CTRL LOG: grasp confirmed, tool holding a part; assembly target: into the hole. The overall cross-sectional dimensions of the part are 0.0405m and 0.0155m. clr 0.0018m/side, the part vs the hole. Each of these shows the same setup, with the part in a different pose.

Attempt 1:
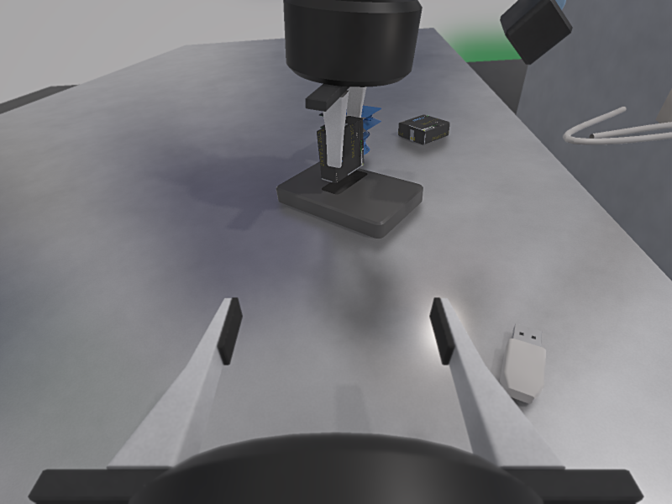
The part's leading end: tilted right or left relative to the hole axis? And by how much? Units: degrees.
0 degrees
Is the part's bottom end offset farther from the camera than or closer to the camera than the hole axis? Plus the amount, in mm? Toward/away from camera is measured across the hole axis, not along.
0 mm
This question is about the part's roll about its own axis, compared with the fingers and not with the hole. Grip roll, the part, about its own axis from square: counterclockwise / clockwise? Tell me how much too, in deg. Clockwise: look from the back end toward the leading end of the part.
21 degrees clockwise
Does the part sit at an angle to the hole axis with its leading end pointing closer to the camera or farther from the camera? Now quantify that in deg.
0 degrees
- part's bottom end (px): (343, 171)
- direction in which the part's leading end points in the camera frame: [0.07, 0.78, 0.62]

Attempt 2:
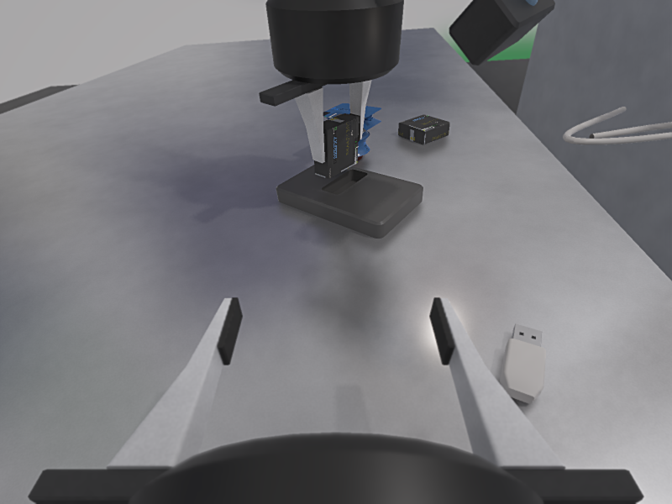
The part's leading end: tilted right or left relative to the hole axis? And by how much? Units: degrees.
4 degrees left
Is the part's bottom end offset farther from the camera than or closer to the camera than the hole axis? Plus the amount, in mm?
4 mm farther
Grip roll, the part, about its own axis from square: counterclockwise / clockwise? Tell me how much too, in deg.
0 degrees
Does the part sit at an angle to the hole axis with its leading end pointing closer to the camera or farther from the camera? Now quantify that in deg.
1 degree closer
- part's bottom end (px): (336, 168)
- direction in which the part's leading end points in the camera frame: [0.00, 0.79, 0.61]

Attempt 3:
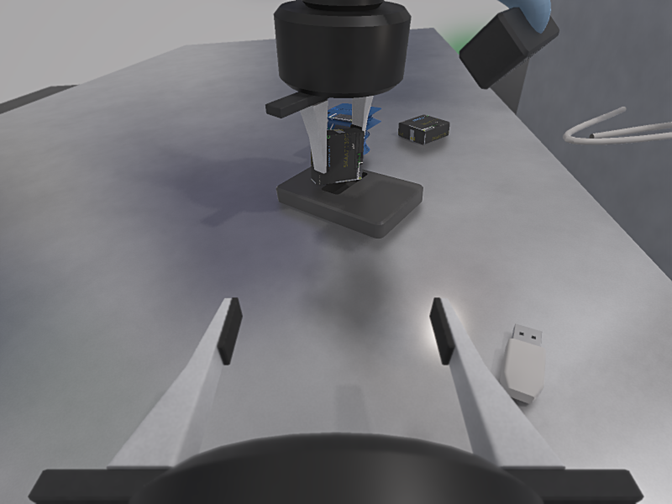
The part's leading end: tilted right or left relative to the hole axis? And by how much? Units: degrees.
5 degrees left
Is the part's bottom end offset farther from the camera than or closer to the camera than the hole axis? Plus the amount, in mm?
2 mm closer
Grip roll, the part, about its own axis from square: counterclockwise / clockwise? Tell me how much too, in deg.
29 degrees clockwise
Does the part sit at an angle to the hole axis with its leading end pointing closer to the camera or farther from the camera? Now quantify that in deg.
6 degrees closer
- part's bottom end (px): (336, 179)
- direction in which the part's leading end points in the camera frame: [-0.02, 0.85, 0.53]

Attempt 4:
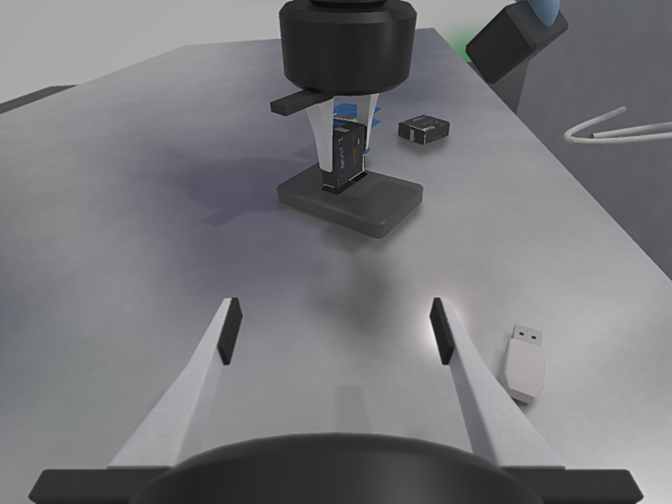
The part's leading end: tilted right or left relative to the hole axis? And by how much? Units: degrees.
0 degrees
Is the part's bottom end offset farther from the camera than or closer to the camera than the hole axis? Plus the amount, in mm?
0 mm
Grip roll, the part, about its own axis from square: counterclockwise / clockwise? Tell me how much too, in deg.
0 degrees
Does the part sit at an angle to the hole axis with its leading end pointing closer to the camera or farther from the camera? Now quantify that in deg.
0 degrees
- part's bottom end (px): (344, 176)
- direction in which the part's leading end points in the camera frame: [0.07, 0.78, 0.62]

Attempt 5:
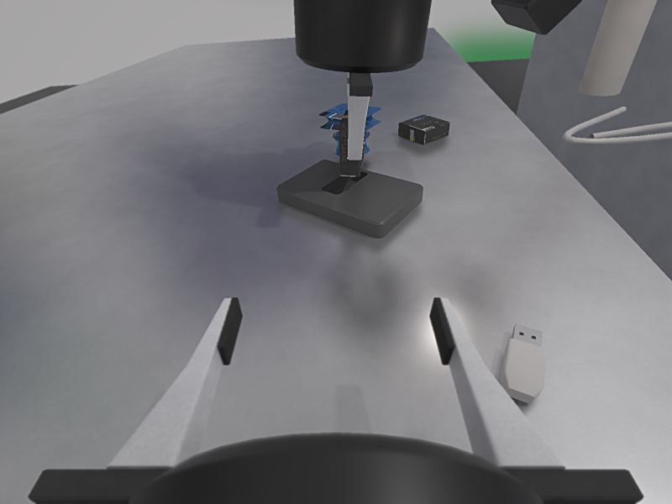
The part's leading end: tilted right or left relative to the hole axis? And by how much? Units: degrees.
2 degrees left
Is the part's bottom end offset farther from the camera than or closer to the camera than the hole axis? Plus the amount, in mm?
0 mm
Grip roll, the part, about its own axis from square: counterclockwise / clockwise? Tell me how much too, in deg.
7 degrees clockwise
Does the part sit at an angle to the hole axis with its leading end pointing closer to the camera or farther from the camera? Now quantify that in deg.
1 degree closer
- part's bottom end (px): (352, 165)
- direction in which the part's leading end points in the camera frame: [0.03, 0.79, 0.61]

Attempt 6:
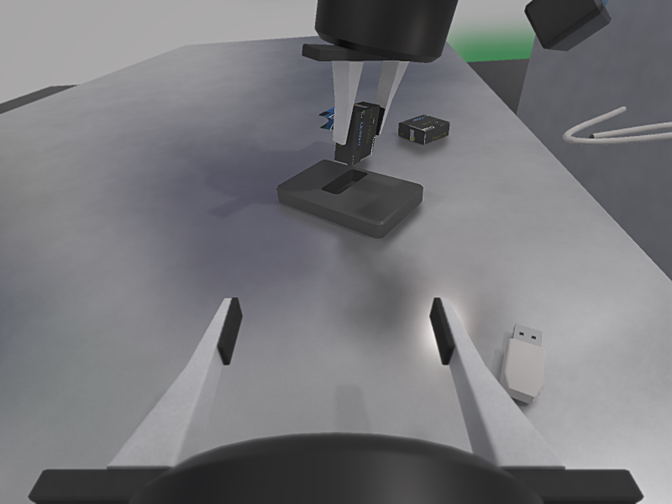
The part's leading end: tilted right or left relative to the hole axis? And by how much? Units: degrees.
10 degrees left
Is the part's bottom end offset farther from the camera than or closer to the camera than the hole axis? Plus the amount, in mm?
3 mm closer
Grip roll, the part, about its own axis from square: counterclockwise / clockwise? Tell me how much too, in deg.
8 degrees counterclockwise
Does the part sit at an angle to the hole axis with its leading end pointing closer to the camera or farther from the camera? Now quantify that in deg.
5 degrees closer
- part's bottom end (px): (354, 157)
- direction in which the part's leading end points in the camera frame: [-0.10, 0.83, 0.55]

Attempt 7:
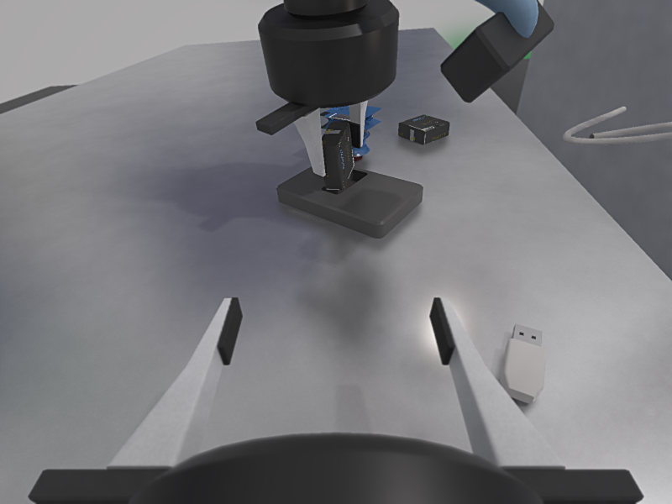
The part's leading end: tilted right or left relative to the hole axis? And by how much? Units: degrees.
4 degrees right
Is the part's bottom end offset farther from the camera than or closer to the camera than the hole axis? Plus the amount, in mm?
3 mm farther
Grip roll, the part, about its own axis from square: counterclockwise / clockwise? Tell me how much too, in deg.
23 degrees counterclockwise
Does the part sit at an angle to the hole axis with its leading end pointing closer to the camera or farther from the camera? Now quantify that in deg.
6 degrees farther
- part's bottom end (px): (340, 176)
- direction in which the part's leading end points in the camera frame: [0.15, 0.71, 0.69]

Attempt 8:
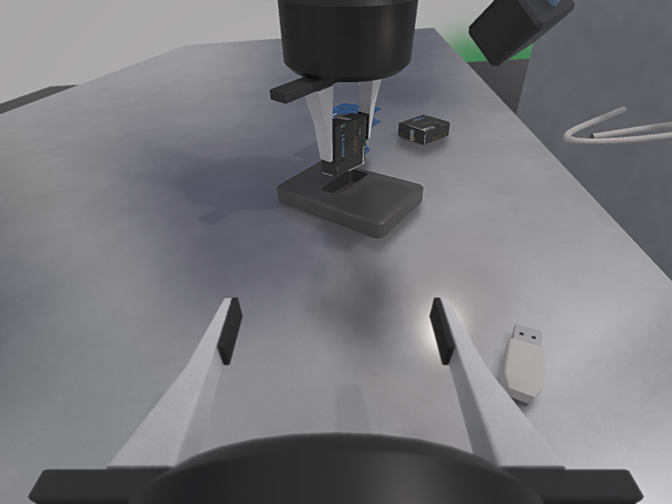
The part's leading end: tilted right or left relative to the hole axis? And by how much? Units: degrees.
3 degrees left
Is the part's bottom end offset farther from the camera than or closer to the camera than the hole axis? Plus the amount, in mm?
0 mm
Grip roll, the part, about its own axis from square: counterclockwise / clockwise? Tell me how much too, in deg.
0 degrees
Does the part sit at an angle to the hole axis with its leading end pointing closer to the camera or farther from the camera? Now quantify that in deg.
5 degrees closer
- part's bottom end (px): (344, 167)
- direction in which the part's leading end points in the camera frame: [0.01, 0.83, 0.56]
